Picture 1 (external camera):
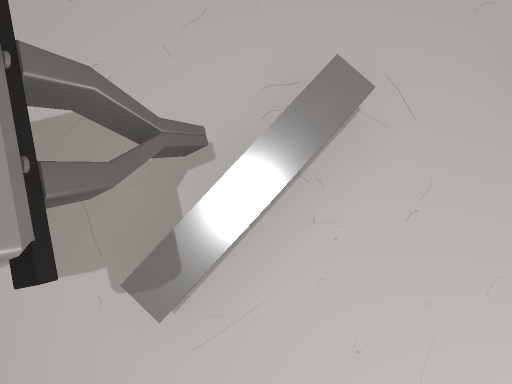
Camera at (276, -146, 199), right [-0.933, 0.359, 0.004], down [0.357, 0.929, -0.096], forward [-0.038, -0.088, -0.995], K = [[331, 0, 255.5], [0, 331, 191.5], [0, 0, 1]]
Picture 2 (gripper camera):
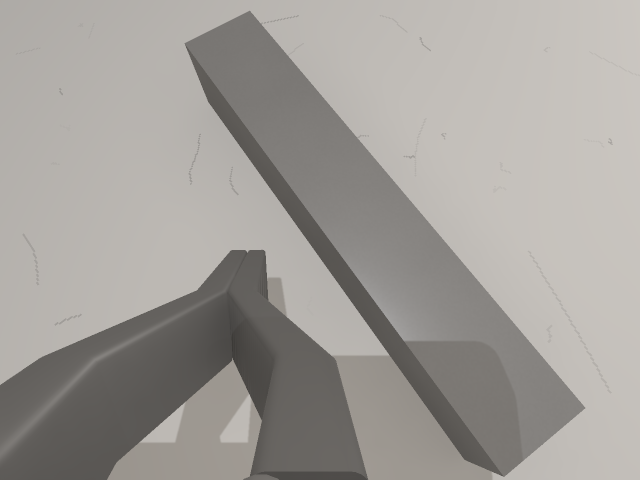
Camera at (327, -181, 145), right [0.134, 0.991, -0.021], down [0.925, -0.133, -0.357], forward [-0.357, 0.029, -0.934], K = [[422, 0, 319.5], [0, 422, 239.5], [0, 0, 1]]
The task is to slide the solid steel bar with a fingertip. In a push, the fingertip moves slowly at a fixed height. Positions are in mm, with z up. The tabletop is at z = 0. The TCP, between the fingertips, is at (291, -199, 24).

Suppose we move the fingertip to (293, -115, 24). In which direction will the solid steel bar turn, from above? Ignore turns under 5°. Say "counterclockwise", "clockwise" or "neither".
counterclockwise

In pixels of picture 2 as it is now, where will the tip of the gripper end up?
(526, 248)

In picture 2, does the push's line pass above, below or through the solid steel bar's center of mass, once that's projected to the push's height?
Below it
